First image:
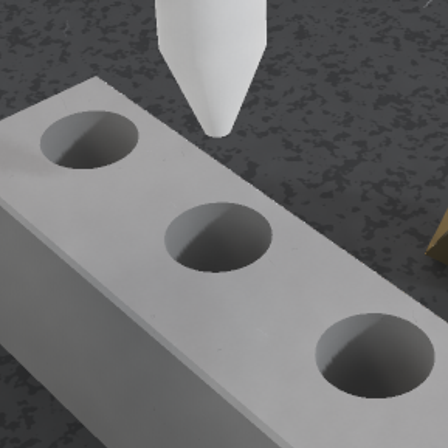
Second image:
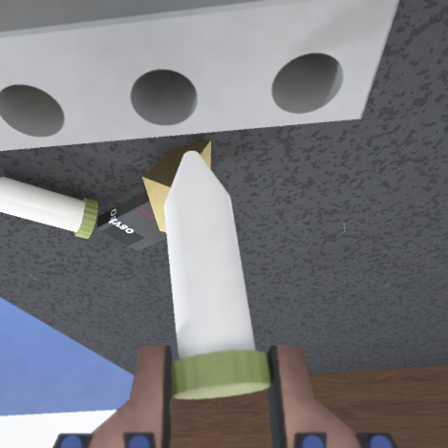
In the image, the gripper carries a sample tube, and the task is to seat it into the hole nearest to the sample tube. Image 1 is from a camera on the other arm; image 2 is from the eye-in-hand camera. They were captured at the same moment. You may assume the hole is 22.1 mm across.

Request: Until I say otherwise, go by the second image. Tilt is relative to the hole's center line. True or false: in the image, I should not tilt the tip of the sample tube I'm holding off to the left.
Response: True

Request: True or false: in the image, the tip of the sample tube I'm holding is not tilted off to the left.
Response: False

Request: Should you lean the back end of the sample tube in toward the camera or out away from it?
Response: toward

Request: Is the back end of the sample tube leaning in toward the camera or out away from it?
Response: away

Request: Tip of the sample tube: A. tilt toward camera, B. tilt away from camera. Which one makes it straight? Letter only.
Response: B

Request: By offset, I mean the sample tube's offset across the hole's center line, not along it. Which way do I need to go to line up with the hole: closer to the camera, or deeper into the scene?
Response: Closer to the camera.

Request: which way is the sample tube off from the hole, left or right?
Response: right
